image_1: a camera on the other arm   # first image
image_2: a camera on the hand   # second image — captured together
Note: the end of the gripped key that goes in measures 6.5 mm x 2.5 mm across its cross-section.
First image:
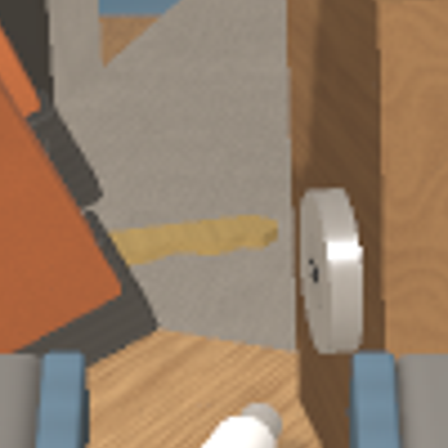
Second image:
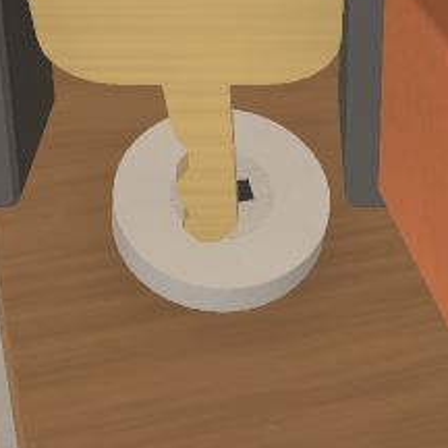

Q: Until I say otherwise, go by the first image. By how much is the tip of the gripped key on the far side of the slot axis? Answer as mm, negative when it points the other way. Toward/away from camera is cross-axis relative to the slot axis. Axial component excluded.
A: -6.9
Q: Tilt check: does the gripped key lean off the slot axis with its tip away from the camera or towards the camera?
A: Away
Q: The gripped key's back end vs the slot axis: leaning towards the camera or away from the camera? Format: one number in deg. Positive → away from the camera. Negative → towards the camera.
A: -6.6
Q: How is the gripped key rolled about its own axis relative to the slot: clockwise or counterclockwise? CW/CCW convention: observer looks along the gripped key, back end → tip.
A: Clockwise
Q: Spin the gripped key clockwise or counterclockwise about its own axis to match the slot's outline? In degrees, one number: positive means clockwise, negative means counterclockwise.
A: -15.5
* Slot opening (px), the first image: (314, 272)
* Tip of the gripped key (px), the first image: (276, 229)
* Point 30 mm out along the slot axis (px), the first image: (124, 289)
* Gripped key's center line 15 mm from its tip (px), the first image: (181, 241)
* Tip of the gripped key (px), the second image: (209, 232)
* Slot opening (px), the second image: (222, 193)
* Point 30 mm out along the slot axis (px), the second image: (245, 24)
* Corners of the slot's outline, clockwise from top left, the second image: (190, 188), (248, 178), (254, 199), (196, 209)
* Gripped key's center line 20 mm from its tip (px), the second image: (199, 125)
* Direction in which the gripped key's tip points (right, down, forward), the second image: [0.00, 0.64, 0.77]
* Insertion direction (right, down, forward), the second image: [-0.12, 0.66, 0.74]
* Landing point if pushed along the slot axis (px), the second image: (205, 264)
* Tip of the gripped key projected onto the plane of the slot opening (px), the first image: (318, 226)
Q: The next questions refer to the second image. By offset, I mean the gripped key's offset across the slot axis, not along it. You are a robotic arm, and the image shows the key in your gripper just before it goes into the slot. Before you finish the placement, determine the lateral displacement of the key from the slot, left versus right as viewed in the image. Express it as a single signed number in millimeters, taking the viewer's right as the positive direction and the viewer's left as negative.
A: -0.9 mm
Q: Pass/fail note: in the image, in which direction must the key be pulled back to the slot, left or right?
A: Right
